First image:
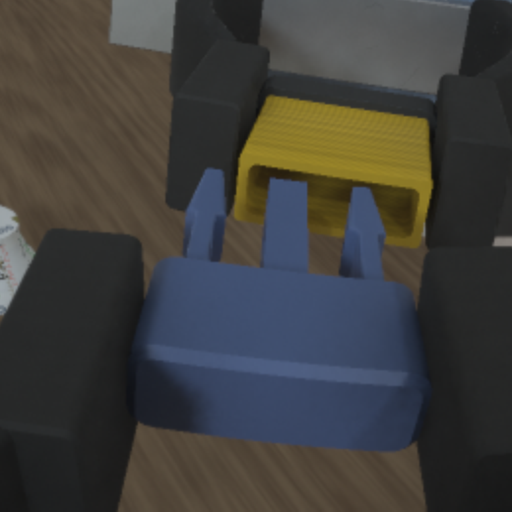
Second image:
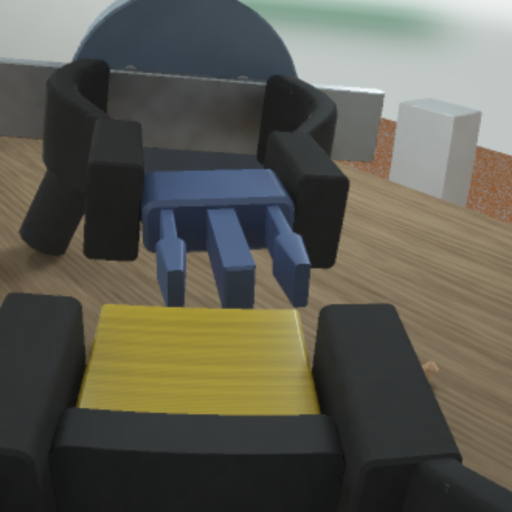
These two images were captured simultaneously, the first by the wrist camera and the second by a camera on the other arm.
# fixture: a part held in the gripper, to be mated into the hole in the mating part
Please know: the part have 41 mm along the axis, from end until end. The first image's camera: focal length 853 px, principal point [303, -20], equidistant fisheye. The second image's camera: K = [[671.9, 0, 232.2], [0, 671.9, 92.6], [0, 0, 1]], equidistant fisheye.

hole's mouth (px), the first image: [331, 202]
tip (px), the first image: [284, 204]
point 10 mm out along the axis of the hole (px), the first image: [324, 235]
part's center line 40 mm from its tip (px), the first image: [277, 406]
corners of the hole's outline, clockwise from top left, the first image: [249, 163], [421, 189], [411, 239], [243, 212]
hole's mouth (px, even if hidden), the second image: [199, 340]
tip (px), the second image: [239, 290]
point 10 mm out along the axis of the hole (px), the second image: [200, 304]
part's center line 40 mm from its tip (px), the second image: [209, 194]
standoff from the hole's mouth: 9 mm
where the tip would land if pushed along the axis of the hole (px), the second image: [242, 322]
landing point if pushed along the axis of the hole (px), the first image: [293, 175]

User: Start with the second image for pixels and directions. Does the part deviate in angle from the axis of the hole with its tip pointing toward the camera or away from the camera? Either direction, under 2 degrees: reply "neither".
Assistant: neither

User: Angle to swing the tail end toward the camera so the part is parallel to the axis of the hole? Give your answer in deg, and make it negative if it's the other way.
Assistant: 1

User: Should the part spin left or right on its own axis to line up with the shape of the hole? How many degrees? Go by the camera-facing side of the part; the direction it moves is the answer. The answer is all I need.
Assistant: right, 1 degree

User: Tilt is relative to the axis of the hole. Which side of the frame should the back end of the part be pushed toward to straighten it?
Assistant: Right

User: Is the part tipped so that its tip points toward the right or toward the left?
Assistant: Its tip points toward the right.

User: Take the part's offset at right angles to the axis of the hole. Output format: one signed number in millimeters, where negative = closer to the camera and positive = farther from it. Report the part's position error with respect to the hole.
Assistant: -3

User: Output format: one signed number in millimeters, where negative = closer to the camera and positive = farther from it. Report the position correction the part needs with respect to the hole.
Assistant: 3

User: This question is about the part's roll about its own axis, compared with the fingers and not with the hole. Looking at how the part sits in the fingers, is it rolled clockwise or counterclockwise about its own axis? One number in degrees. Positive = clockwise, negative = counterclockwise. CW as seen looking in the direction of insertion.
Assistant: 5

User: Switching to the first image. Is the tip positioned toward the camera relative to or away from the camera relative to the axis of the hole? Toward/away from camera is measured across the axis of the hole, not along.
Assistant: toward

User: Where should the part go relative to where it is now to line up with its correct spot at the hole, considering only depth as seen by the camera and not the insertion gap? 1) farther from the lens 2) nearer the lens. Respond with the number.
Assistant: 1
